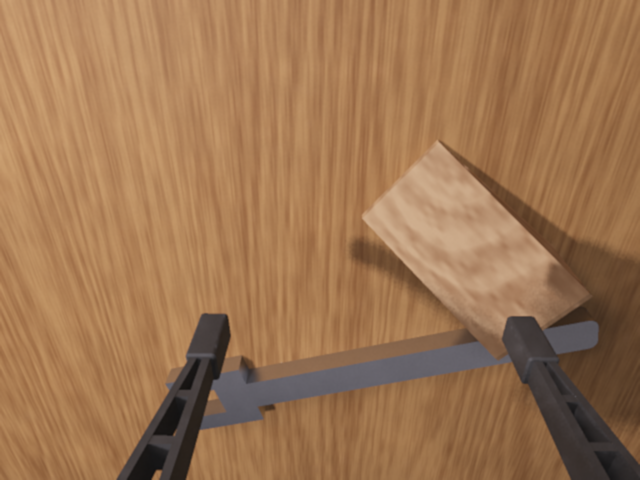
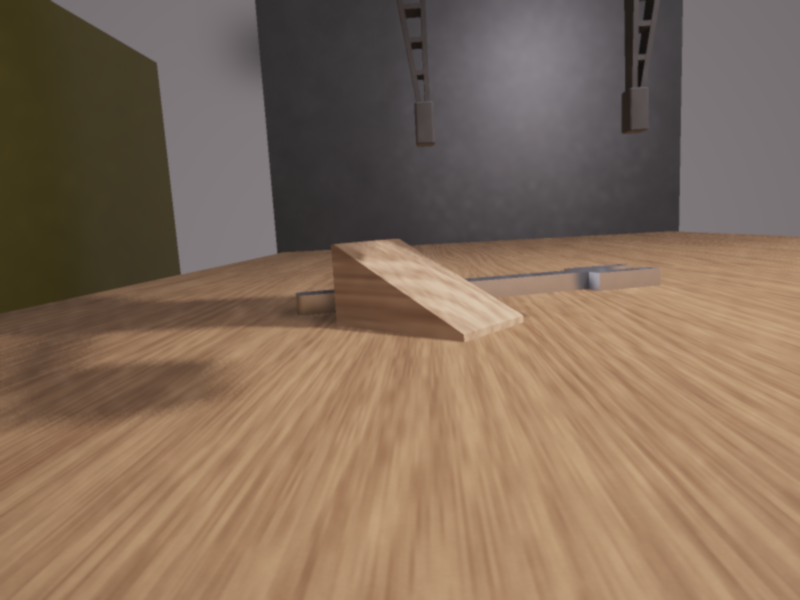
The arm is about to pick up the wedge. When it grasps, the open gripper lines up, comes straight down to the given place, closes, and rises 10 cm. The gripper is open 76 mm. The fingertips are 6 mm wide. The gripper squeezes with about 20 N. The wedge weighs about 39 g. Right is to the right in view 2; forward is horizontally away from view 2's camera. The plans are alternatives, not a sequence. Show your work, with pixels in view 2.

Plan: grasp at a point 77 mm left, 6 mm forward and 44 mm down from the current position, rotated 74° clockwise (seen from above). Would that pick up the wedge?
Open fingertips: (336, 254) and (363, 263)
Their height above the table: 32 mm
Way in: clear.
The fingers overlap it by 6 mm from their tips.
They meet a corner or a slope.
That's too steep for friction to hold.
Answer: No

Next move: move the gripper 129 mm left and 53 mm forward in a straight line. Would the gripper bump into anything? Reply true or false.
Path of the gripper's tip: (529, 138) to (248, 169)
Height above the table: 76 mm to 76 mm
Nothing is in the way.
Answer: false
